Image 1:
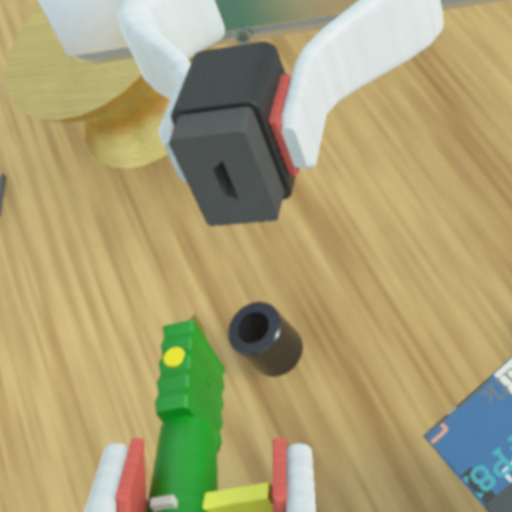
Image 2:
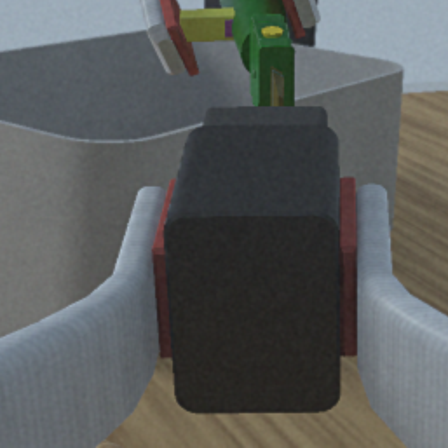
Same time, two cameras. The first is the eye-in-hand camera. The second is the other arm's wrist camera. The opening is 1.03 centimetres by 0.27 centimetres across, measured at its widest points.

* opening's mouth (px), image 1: (224, 181)
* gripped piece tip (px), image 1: (197, 320)
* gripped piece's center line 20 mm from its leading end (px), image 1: (189, 422)
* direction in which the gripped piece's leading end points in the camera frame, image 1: [0.01, -0.71, 0.70]
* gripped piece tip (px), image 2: (280, 106)
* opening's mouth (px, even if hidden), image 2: (268, 186)
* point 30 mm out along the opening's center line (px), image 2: (280, 80)
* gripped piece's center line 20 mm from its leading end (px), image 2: (267, 56)
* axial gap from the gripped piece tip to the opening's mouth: 29.9 mm
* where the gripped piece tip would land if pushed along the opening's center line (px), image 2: (269, 216)
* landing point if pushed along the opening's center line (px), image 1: (232, 198)
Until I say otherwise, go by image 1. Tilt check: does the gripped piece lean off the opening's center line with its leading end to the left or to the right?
left
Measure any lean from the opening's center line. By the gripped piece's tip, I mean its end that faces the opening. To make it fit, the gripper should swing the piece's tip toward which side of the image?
Right
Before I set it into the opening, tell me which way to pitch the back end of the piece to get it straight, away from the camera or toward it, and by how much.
Away from the camera by 3°
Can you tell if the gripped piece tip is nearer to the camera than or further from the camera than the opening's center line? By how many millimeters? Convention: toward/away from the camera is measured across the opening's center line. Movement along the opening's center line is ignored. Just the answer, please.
3.8 mm further
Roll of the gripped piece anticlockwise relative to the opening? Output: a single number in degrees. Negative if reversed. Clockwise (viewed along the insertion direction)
2
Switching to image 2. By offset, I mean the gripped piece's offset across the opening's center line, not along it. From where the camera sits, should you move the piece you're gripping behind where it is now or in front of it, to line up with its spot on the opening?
In front
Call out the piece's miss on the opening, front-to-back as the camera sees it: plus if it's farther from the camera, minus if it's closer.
+4.5 mm
